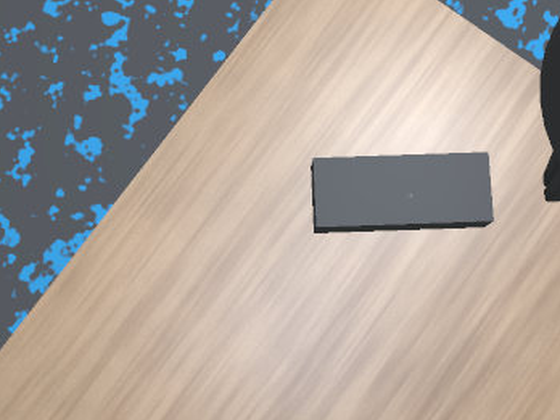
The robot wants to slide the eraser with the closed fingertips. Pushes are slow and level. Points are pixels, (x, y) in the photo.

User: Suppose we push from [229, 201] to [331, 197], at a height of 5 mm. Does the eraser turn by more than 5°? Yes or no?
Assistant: No
